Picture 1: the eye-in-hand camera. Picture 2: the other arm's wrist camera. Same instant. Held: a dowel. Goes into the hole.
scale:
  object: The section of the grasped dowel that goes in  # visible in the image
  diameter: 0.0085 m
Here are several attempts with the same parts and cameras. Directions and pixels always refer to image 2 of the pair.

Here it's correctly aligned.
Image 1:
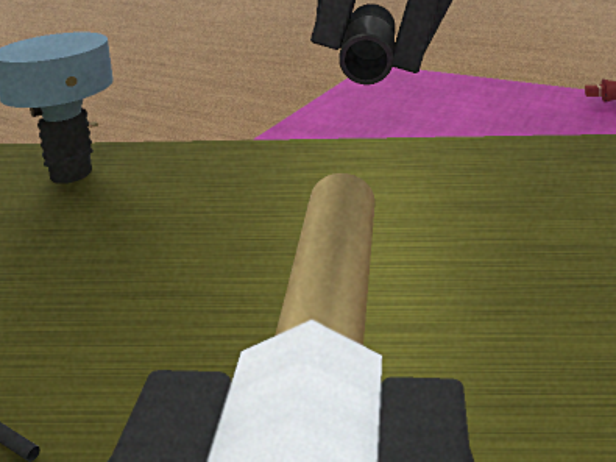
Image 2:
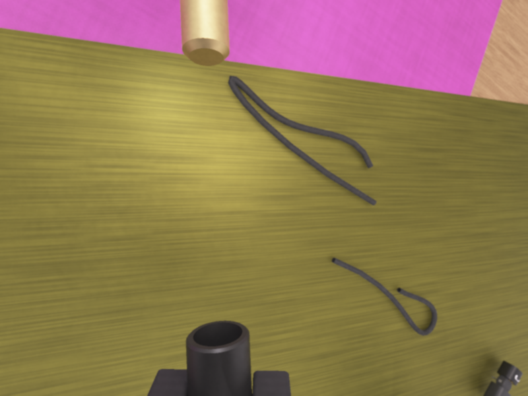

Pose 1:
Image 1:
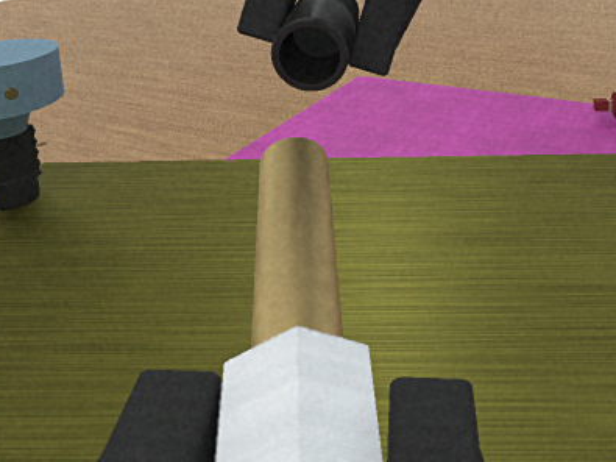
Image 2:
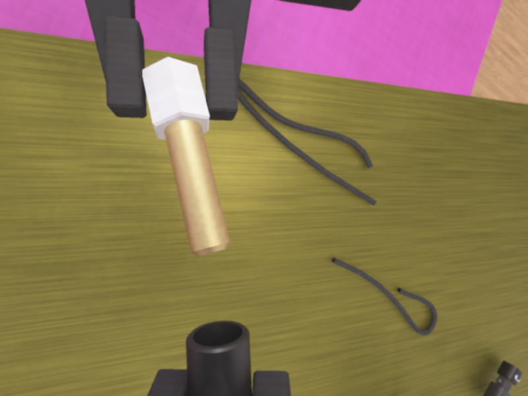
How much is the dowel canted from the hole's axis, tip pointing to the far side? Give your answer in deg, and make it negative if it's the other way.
-12
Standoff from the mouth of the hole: 13 mm
